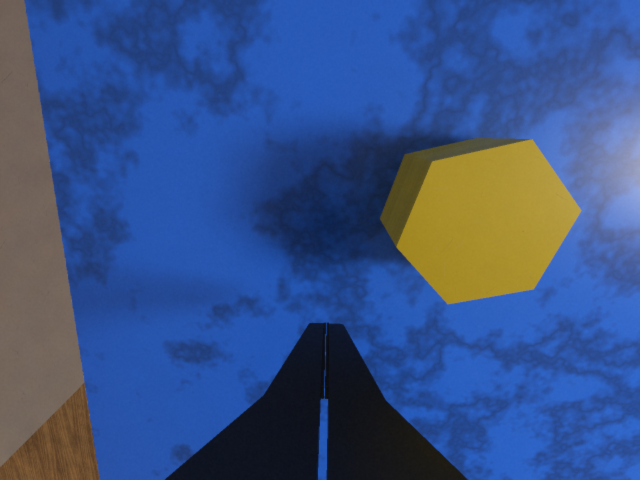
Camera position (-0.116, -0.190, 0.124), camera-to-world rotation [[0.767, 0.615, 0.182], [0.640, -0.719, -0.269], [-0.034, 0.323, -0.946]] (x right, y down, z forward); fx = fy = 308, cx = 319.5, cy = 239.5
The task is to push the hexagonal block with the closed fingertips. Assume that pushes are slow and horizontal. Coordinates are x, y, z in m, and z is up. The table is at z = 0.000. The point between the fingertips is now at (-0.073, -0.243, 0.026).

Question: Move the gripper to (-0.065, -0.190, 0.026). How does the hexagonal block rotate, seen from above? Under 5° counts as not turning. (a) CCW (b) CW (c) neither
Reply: c
